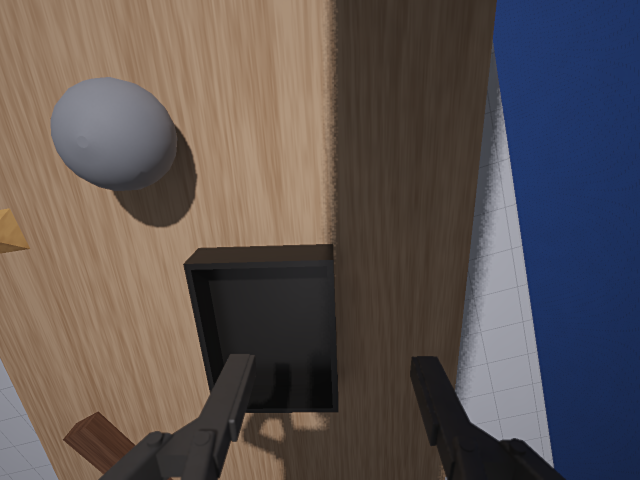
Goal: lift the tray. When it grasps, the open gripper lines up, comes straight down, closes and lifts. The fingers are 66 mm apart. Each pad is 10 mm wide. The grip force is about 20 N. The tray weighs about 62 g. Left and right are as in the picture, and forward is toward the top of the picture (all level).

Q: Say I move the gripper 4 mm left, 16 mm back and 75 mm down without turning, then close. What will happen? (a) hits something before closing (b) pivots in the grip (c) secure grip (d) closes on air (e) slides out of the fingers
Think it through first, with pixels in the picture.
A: Open fingertips: (275, 303) and (377, 303)
Their height above the table: 18 mm
Way in: clear.
The fingers overlap it by 8 mm from their tips.
Width at the pads: 4 mm
Once gripped, the pads press on it head-on.
Weight: about 62 g
Center of mass: (271, 328), 49 mm horizontally from the middle of where it's gripped
The pads can hold that.
Answer: c
